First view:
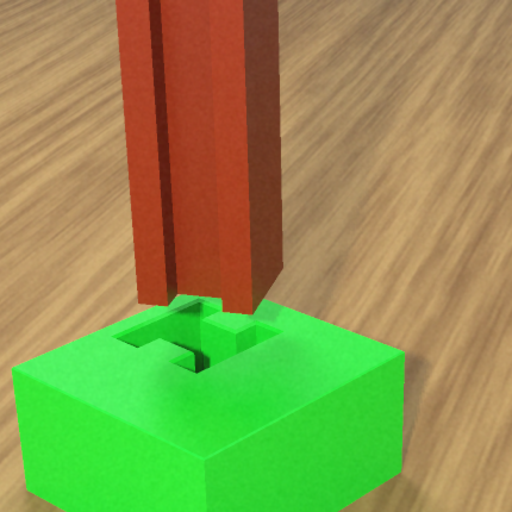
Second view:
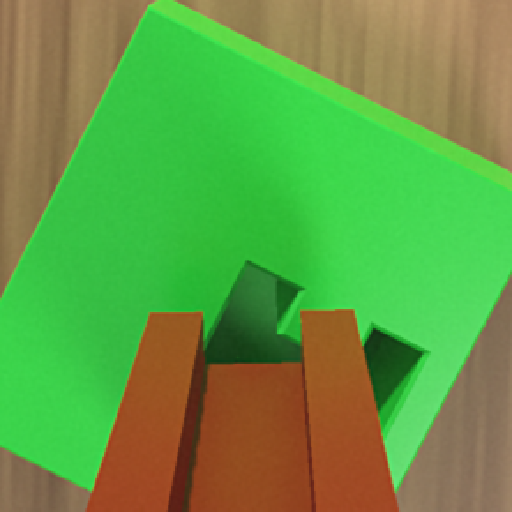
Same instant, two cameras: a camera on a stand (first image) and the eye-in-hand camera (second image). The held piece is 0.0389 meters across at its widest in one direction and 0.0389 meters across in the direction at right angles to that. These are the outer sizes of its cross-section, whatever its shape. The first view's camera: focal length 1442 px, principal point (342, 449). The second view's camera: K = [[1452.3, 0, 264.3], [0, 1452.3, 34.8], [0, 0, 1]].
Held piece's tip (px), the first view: (212, 285)
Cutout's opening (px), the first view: (197, 333)
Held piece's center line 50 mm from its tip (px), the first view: (205, 141)
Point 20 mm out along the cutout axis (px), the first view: (195, 280)
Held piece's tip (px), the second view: (253, 411)
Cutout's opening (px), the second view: (291, 396)
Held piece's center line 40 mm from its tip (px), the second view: (251, 490)
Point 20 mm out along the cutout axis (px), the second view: (293, 429)
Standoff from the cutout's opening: 20.6 mm
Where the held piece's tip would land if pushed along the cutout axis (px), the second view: (255, 378)
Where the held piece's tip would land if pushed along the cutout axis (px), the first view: (215, 340)
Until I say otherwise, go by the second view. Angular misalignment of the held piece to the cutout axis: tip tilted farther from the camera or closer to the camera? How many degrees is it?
0°
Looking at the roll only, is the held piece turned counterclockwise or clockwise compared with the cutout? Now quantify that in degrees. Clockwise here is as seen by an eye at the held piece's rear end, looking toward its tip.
Counterclockwise, 28°
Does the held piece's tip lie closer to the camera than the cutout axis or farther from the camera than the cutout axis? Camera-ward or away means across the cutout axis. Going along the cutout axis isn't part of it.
Closer
